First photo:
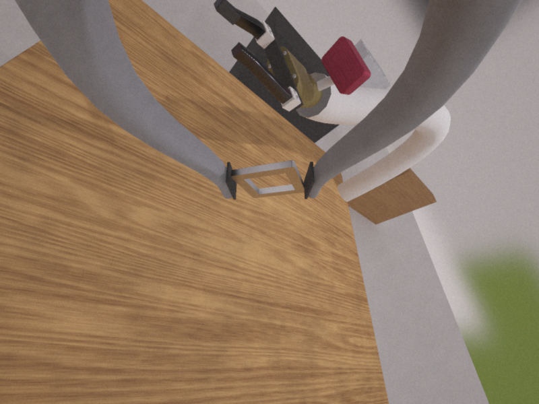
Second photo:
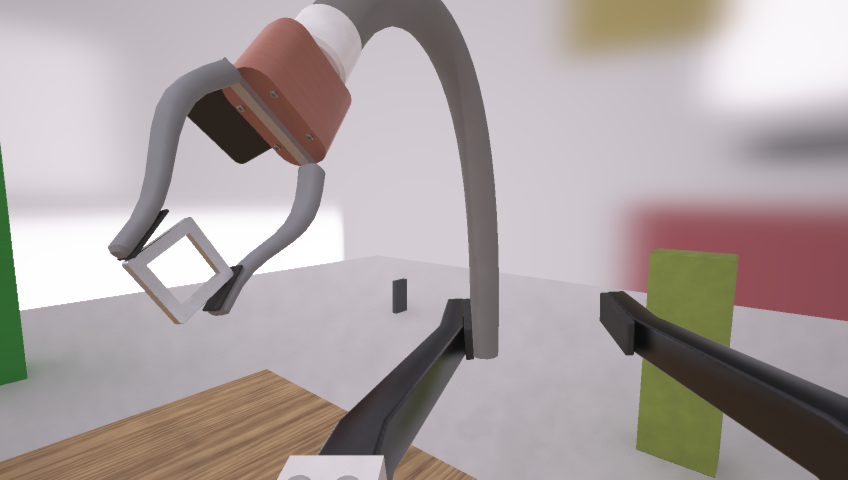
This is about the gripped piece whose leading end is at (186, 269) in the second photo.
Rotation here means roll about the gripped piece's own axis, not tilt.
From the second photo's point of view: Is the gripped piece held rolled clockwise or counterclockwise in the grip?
Clockwise
